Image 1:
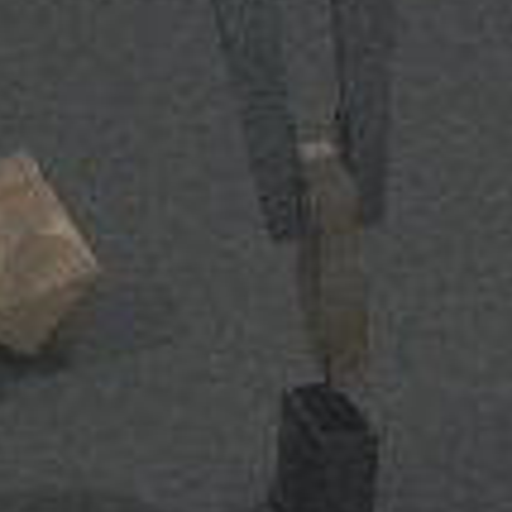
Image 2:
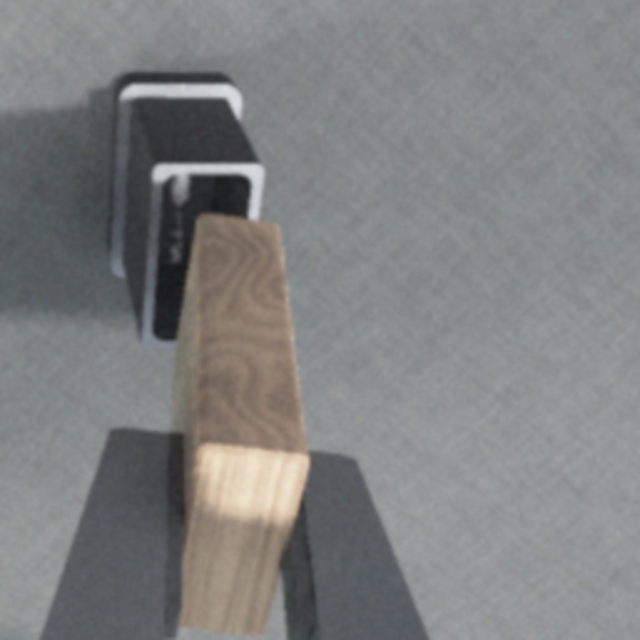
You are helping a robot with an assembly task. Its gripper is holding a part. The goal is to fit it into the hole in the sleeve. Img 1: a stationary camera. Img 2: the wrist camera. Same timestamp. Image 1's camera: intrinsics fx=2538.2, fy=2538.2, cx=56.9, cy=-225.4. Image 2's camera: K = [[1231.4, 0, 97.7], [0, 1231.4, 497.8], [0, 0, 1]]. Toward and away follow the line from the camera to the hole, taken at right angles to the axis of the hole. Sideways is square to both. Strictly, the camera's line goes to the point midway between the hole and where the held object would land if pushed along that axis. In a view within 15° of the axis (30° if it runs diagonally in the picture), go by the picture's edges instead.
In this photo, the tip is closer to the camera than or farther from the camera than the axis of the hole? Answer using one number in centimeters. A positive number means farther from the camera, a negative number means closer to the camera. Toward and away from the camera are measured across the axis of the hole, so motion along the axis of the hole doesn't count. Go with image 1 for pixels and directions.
0.06

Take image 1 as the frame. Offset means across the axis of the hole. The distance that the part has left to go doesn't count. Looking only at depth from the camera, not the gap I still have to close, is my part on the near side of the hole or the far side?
It's on the far side.

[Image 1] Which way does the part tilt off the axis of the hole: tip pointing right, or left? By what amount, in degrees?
8.3° right

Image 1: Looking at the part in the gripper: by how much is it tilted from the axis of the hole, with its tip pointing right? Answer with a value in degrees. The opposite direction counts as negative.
8.3

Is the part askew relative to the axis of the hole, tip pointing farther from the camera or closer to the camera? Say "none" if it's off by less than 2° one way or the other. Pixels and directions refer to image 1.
farther

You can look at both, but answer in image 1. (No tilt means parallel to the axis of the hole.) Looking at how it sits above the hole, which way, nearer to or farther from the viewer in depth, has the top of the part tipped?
Toward the viewer

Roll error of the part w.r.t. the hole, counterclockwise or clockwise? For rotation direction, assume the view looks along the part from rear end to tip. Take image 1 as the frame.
clockwise

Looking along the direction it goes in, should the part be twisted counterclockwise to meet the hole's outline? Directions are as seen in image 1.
Yes.

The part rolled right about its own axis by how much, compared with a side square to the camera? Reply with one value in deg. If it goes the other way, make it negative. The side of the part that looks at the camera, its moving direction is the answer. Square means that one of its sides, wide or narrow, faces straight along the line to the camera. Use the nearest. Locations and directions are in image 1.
14.0
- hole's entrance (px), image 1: [330, 408]
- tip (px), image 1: [338, 364]
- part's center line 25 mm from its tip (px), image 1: [330, 276]
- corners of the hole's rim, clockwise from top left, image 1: [287, 385], [335, 381], [374, 431], [324, 436]
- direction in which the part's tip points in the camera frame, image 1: [0.11, 0.95, 0.28]
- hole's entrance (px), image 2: [200, 260]
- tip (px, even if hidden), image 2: [224, 299]
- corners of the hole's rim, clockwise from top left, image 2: [163, 173], [253, 173], [233, 339], [150, 341]
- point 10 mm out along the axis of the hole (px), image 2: [211, 291]
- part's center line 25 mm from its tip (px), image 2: [227, 392]
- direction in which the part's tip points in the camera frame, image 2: [0.06, -0.61, 0.79]
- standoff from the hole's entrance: 1.24 cm
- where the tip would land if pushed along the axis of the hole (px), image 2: [209, 260]
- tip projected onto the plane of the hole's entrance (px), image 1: [335, 407]
